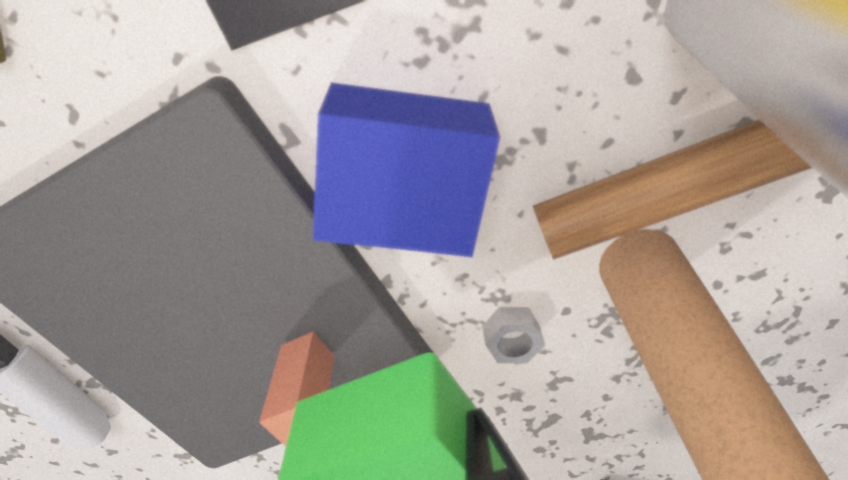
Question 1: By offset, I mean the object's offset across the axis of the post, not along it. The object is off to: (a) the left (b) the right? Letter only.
b
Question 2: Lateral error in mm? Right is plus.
27.2 mm
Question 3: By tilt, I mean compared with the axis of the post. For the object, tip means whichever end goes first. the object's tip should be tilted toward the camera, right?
no
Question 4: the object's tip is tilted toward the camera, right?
yes
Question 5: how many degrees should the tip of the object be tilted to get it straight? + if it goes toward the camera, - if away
-2°
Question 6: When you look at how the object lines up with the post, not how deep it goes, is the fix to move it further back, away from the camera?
Yes
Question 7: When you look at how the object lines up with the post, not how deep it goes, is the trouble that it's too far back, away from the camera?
No
